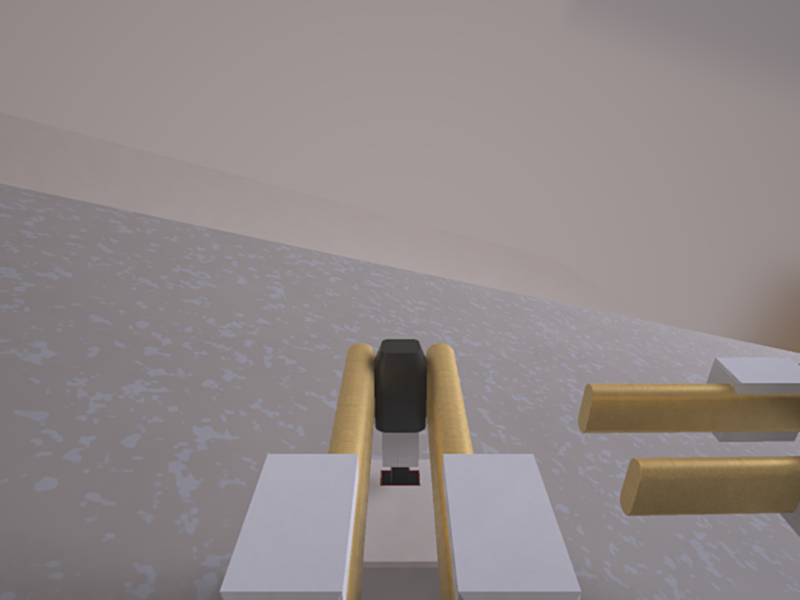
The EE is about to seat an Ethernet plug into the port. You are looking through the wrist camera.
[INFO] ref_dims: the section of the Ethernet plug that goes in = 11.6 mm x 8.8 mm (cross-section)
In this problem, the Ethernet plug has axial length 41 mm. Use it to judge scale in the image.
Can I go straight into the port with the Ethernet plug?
Yes. It's lined up and straight, so guide it straight in.
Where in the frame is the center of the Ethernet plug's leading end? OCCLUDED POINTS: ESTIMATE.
[400, 461]
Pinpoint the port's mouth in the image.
[400, 477]
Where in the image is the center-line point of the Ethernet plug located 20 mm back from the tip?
[400, 407]
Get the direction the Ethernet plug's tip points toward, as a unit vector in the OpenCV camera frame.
[0.00, 0.94, 0.34]
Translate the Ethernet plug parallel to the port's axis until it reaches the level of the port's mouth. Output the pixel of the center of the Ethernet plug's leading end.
[400, 477]
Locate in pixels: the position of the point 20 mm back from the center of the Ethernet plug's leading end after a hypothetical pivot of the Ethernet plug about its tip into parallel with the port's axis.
[400, 407]
